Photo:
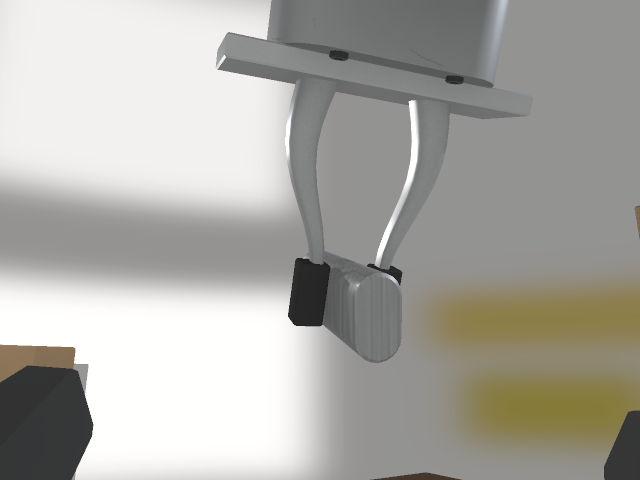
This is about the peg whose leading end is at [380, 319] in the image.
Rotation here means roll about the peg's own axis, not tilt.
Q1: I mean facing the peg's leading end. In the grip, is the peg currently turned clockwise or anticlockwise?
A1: anticlockwise
